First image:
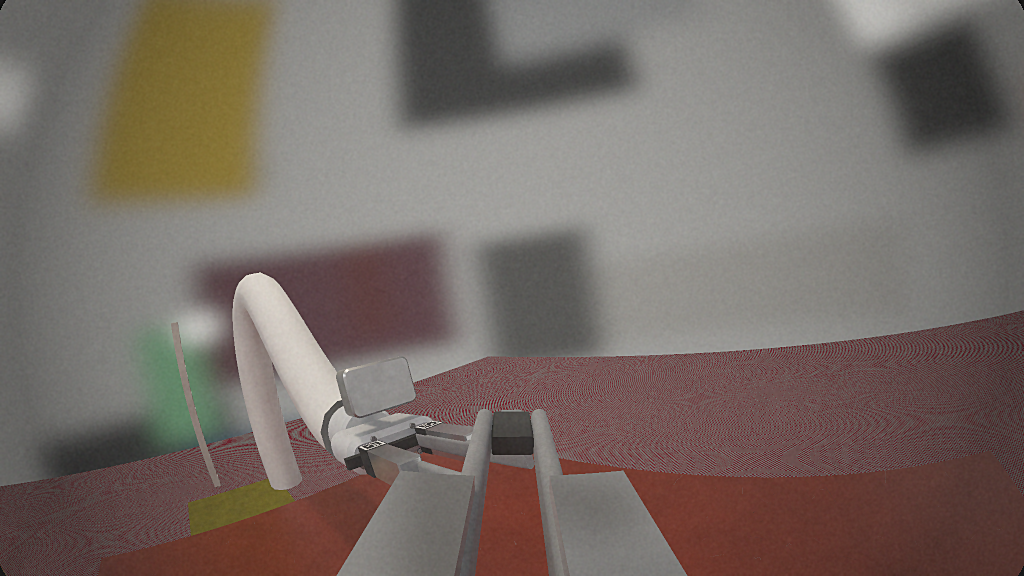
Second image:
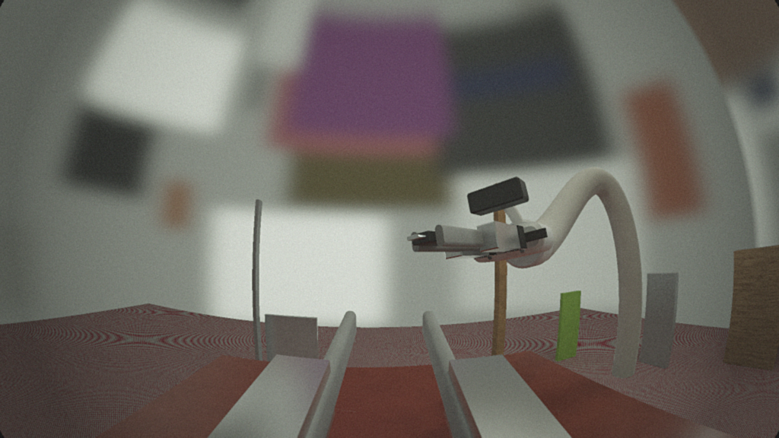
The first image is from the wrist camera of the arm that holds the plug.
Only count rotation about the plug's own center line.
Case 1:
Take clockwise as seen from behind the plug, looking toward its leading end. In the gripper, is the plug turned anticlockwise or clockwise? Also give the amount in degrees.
0.0°

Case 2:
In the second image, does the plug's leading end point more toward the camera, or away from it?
Toward
